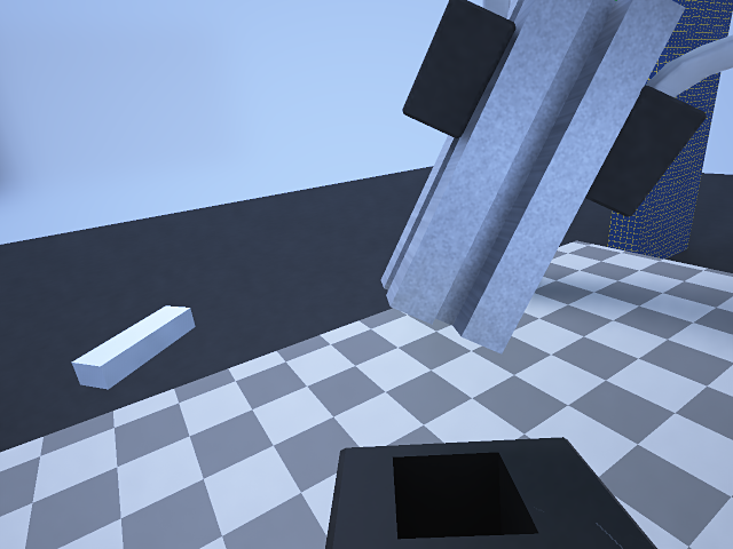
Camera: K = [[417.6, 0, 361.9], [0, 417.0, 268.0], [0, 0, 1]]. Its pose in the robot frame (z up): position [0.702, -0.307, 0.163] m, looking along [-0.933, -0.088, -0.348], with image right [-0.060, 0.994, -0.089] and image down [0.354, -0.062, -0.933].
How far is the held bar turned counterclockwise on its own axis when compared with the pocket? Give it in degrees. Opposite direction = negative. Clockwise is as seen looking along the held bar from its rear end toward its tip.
4

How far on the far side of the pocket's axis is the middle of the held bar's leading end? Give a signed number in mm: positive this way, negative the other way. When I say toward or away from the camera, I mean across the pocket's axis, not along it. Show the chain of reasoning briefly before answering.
Tip at (434, 312), pocket at (454, 489)
Gap along the axis ≈ 31.9 mm
Pushed straight in, it lands at (442, 472)
Its miss has a component of 16.4 px farther from the camera
Scale that way ≈ 3.43 px/mm
Offset = 16.4 / 3.43 = 4.8 mm
Answer: 4.8

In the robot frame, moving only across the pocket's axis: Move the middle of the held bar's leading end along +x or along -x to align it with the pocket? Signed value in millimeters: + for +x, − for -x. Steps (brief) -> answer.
Move right ≈ 2.1 mm, along [0.09, 1.00, 0.02]
Move farther from the camera ≈ -4.8 mm, along [-0.97, 0.09, -0.22]
x: 2.1 × 0.09 + -4.8 × -0.97 = 4.8 mm
Answer: 4.8

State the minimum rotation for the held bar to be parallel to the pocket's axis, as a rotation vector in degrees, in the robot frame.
[28, 0, 6]

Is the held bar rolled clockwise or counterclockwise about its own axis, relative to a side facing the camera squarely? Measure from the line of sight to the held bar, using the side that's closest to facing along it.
counterclockwise

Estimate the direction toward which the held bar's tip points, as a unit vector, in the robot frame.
[0.20, -0.47, -0.86]

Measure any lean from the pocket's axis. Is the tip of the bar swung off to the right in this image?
No.

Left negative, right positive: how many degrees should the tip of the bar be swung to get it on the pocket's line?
28°

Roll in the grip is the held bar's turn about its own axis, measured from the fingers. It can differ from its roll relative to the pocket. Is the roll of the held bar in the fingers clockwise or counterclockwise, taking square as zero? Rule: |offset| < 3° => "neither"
counterclockwise

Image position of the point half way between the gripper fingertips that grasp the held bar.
(513, 162)

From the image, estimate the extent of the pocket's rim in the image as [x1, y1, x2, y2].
[392, 452, 539, 539]

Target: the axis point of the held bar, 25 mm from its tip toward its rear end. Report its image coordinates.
(496, 186)

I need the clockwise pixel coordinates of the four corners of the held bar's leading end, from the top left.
(380, 279), (467, 317), (501, 354), (390, 306)

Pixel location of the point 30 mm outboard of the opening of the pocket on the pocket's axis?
(447, 330)

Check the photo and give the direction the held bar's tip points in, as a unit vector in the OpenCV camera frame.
[-0.41, 0.90, 0.16]

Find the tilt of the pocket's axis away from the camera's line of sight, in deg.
54

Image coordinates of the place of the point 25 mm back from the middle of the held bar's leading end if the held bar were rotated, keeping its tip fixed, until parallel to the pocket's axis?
(427, 174)
